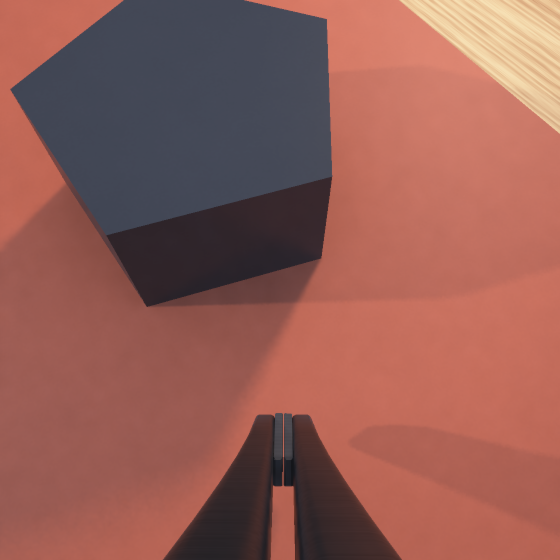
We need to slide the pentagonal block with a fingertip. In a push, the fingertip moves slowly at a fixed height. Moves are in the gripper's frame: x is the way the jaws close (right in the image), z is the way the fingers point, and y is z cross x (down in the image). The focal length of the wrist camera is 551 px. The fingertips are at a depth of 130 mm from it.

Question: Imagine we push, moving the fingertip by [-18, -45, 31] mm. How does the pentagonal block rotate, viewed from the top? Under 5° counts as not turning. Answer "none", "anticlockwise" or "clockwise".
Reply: none

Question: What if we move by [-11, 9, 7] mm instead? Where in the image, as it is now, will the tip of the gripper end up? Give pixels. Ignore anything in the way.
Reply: [240, 446]
